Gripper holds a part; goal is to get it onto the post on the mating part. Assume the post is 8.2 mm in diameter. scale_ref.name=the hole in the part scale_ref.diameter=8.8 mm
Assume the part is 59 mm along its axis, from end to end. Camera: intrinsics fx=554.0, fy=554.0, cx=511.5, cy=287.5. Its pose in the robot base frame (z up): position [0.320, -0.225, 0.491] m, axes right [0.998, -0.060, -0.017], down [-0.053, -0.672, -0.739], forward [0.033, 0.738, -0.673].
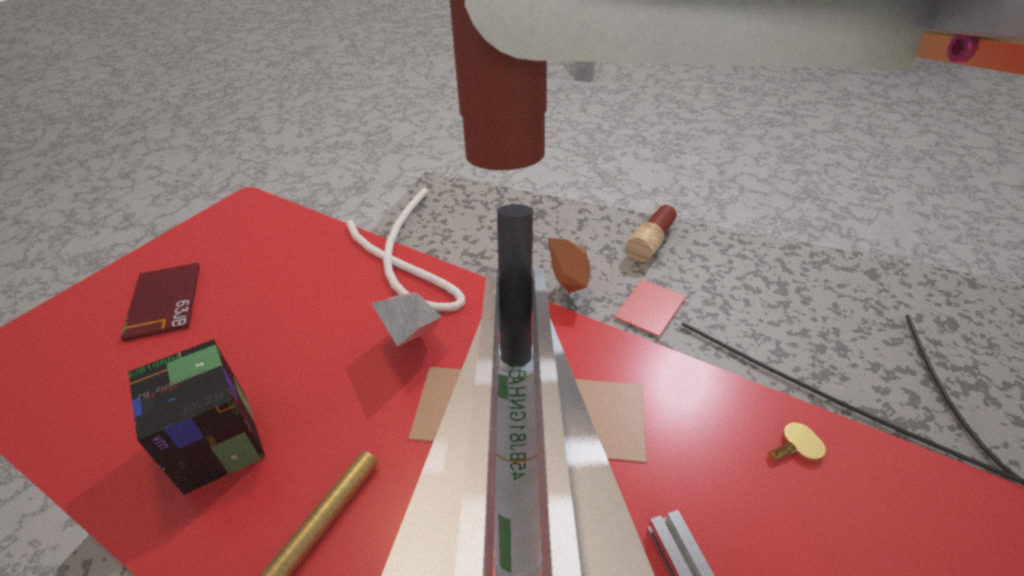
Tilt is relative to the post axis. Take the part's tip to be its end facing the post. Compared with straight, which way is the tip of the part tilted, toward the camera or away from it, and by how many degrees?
Away from the camera, 5°

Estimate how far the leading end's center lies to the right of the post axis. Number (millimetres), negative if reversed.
-2

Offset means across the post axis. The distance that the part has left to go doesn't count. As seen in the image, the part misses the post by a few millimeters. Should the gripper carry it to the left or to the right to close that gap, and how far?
To the right, 2 mm

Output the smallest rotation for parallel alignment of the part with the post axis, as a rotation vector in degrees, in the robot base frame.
[-5, 2, 0]

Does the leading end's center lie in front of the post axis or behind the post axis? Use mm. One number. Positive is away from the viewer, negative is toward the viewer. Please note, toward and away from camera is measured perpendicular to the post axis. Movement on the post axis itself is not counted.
0

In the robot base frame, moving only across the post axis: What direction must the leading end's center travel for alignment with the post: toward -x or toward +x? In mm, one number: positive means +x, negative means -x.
2

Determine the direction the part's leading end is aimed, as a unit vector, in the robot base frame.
[0.01, -0.14, -0.99]

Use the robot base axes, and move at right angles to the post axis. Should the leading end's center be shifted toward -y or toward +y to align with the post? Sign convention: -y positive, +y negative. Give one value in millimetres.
0
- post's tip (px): [514, 210]
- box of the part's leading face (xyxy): [465, 142, 544, 171]
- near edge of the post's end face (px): [515, 217]
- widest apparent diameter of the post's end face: 36 px
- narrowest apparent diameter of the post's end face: 13 px
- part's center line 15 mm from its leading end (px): [502, 83]
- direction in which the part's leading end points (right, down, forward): [0.04, 0.83, 0.56]
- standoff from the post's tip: 12 mm
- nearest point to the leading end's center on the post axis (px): [514, 155]
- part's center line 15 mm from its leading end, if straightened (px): [504, 81]
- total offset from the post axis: 2 mm
